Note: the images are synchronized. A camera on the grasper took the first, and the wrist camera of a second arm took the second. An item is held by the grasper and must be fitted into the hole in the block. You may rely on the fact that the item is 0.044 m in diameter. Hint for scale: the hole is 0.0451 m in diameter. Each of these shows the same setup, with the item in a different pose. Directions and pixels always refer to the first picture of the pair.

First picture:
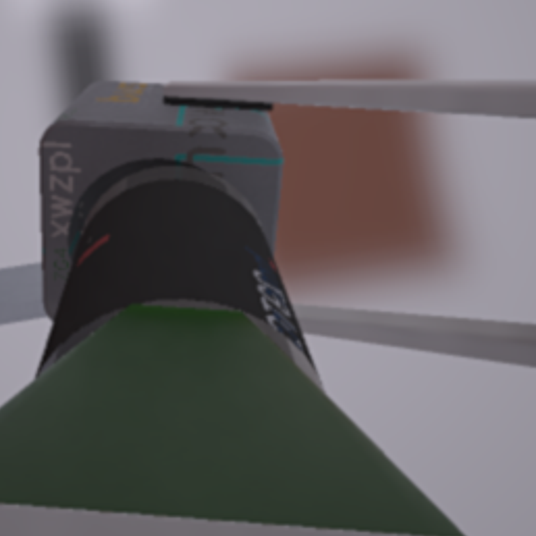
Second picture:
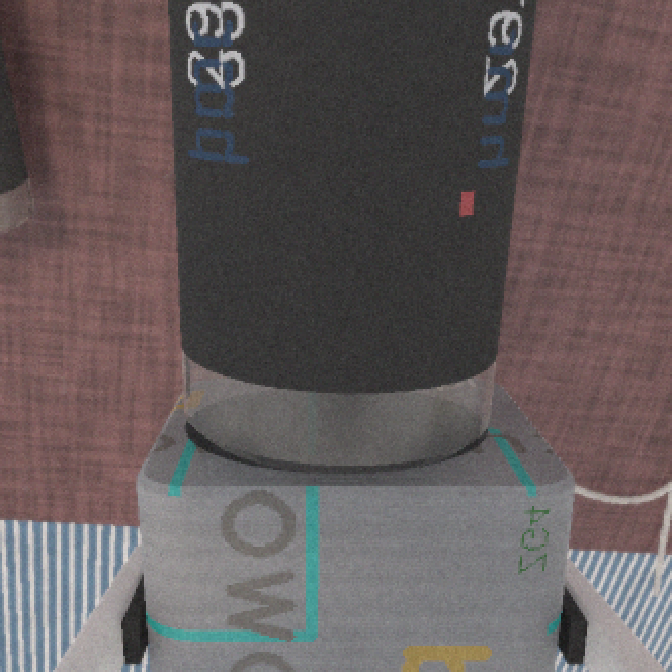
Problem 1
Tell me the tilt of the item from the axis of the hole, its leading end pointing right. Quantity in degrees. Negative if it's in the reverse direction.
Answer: -4
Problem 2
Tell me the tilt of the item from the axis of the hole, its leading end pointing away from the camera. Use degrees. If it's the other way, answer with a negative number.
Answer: 2

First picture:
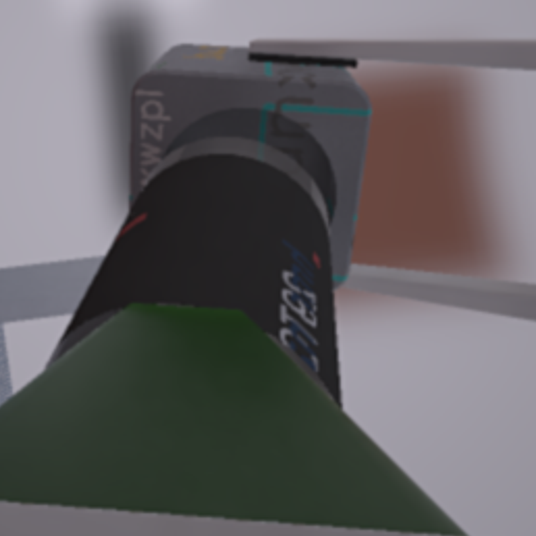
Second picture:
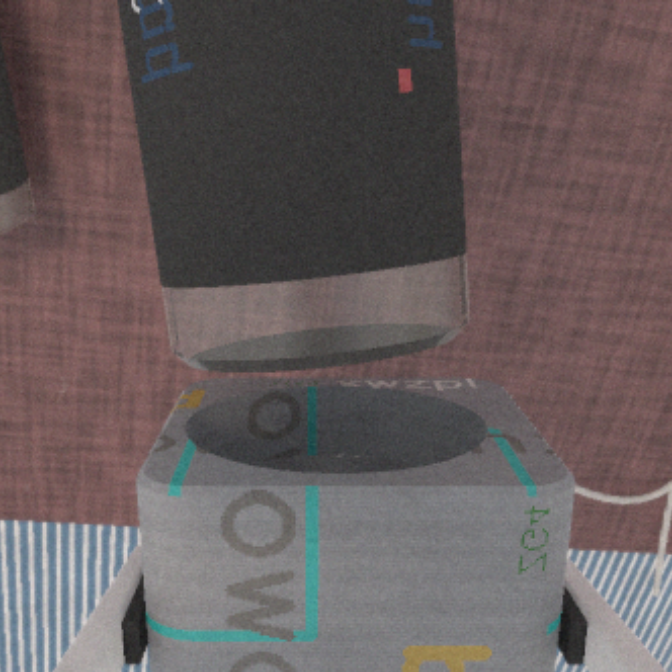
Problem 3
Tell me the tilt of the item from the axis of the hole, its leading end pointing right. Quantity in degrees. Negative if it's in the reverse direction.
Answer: 3
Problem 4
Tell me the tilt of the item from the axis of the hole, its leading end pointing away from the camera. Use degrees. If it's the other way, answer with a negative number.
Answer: -6

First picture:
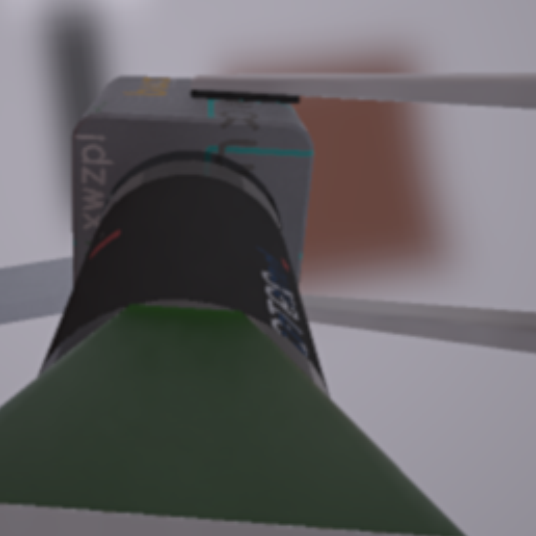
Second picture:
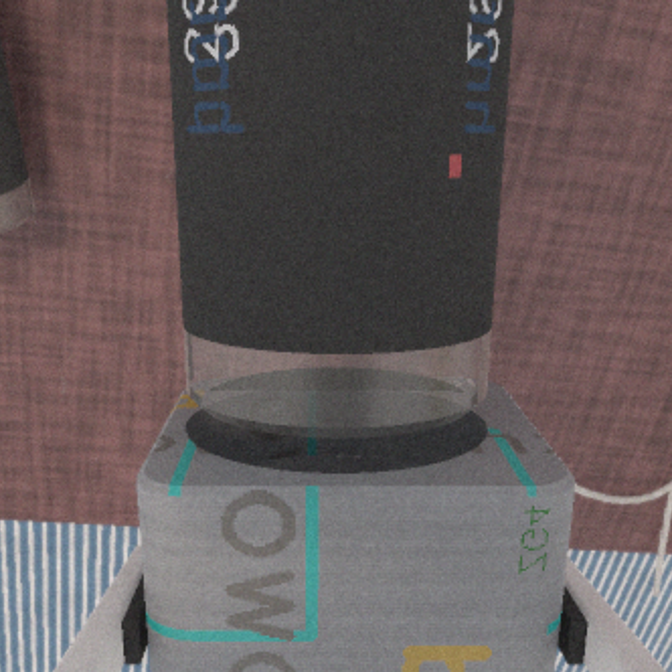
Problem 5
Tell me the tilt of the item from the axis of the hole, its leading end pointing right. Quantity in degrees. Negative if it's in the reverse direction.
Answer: 0
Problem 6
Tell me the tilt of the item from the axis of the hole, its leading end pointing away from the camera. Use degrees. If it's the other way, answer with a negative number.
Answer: 0

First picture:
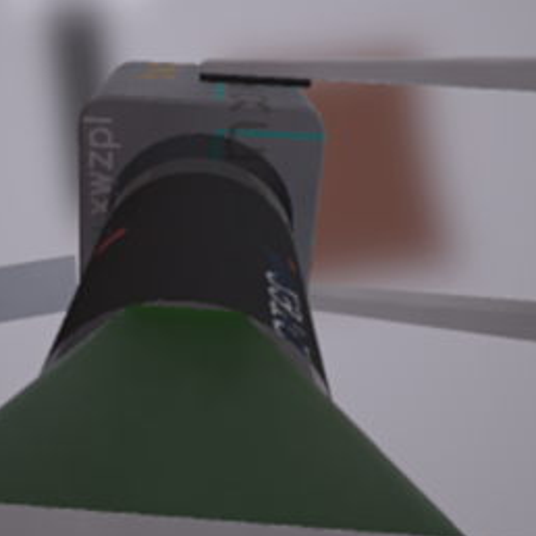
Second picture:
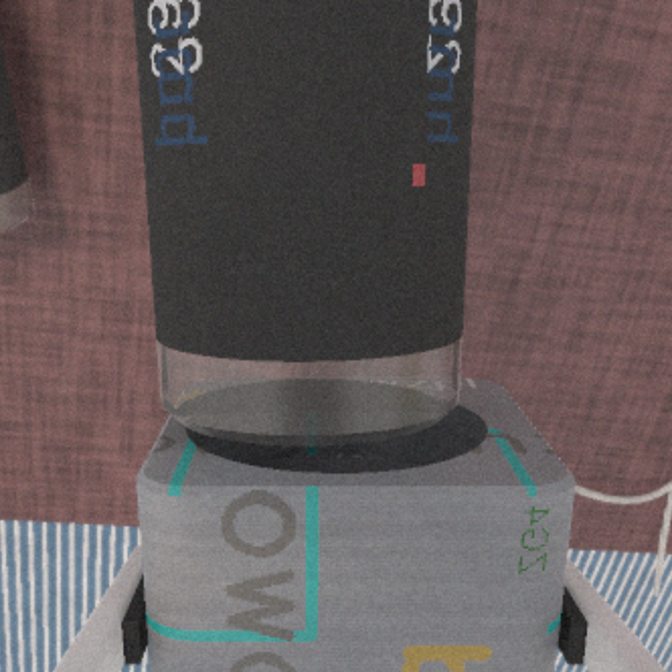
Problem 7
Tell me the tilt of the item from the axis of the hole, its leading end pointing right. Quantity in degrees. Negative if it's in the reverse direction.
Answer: 1
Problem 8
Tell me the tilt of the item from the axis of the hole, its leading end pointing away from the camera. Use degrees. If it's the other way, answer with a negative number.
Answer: -1
